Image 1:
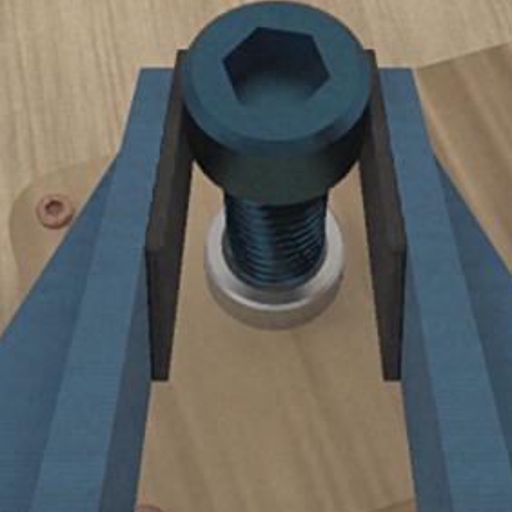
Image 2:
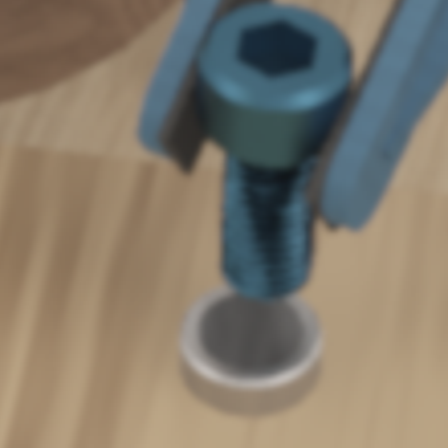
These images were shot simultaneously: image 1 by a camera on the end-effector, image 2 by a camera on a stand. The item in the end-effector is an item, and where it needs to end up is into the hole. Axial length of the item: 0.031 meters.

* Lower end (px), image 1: [275, 244]
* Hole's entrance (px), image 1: [274, 243]
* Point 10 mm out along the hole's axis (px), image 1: [275, 195]
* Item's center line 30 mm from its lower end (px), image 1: [275, 75]
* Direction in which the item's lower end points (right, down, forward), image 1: [0.00, 0.55, 0.84]
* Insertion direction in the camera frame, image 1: [-0.01, 0.57, 0.82]
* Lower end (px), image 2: [266, 269]
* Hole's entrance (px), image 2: [251, 330]
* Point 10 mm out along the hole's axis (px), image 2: [252, 264]
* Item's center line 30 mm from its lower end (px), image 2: [276, 56]
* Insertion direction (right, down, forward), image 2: [-0.03, 0.68, 0.74]
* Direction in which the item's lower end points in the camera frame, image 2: [-0.05, 0.69, 0.73]
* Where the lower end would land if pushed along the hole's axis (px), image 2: [265, 309]
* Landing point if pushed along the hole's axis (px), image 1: [275, 272]
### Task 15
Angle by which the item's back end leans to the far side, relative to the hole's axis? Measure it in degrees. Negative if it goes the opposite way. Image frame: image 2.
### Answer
+1
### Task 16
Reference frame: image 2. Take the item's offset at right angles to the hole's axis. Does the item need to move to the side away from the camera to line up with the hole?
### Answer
No
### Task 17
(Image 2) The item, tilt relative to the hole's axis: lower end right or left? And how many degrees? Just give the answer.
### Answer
Left, 1 degree
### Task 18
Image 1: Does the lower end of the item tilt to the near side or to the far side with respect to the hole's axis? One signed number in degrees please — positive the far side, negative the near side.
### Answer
+1
